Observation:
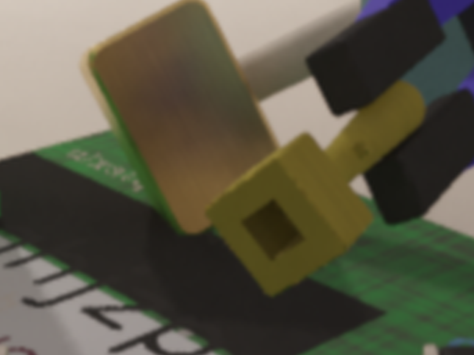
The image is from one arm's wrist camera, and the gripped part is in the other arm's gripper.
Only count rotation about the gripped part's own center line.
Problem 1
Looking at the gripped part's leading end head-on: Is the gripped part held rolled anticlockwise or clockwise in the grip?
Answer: anticlockwise
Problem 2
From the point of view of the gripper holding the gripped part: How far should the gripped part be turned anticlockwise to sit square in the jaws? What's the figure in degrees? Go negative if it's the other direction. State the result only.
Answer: 12
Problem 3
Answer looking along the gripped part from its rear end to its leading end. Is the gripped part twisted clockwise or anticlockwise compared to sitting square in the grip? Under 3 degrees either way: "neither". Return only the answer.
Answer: clockwise
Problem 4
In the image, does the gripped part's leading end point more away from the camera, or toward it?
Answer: toward
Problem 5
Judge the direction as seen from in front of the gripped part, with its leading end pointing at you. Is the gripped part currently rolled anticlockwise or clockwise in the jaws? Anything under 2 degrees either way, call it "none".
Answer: anticlockwise
